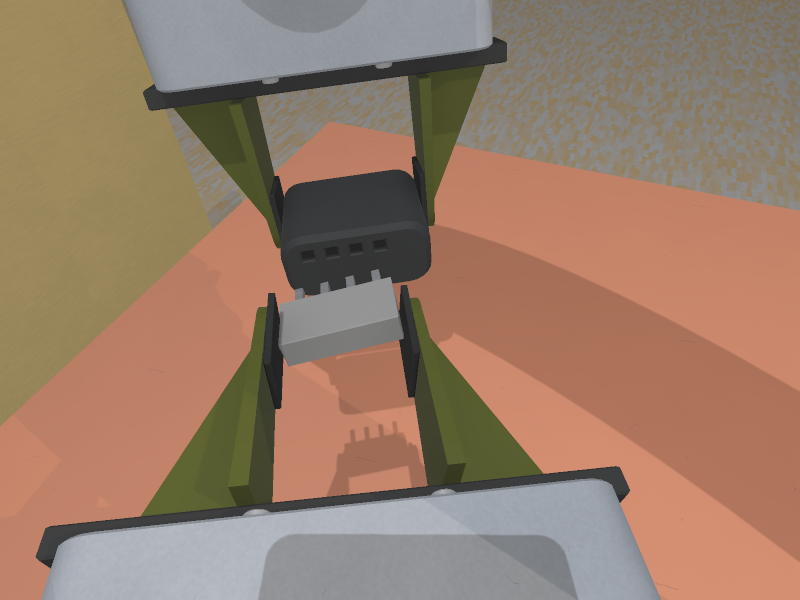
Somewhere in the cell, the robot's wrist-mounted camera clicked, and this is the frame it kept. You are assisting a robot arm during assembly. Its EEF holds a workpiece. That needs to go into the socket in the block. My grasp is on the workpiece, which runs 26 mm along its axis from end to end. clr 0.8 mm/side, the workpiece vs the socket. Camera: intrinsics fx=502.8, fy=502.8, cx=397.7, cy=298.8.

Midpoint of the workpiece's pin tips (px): (337, 282)
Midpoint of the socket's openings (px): (344, 251)
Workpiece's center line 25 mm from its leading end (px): (342, 339)
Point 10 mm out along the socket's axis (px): (345, 270)
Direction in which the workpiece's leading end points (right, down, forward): [-0.14, -0.64, 0.75]
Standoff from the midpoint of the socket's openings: 14.8 mm
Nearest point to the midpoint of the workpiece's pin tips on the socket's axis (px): (346, 280)
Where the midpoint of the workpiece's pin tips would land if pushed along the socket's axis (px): (335, 252)
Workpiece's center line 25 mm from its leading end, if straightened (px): (341, 343)
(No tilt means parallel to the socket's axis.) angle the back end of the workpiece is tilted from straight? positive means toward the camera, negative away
+3.4°
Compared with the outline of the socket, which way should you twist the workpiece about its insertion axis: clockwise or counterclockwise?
Twist it clockwise.
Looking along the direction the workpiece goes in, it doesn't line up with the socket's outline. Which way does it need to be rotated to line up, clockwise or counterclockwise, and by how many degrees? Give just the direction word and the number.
clockwise 6.0
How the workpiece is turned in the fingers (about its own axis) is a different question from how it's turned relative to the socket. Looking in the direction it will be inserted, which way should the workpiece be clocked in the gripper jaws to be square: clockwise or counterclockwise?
Clockwise
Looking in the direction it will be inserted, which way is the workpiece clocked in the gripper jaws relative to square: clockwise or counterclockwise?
Counterclockwise
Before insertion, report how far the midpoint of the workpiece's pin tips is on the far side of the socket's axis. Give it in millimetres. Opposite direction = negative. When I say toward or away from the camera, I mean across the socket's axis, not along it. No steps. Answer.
0.3
